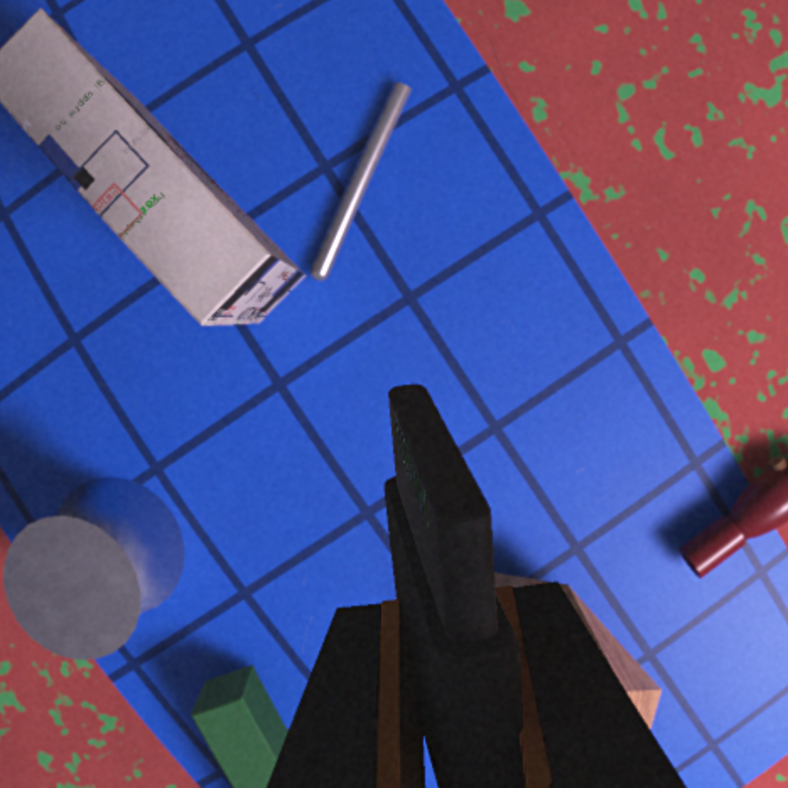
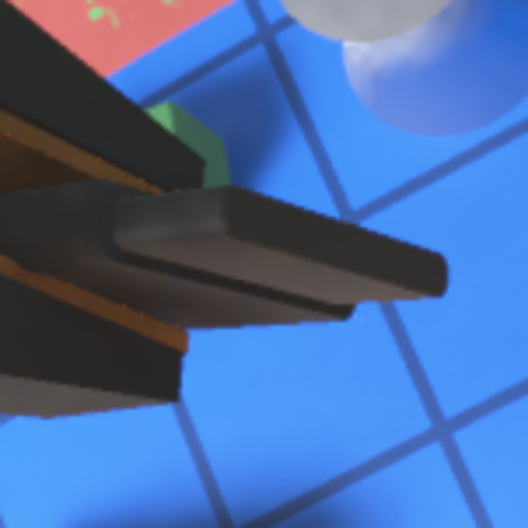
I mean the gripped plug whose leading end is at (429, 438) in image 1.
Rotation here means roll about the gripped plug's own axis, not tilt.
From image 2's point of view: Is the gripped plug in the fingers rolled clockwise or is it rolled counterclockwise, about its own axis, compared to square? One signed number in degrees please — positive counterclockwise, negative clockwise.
9
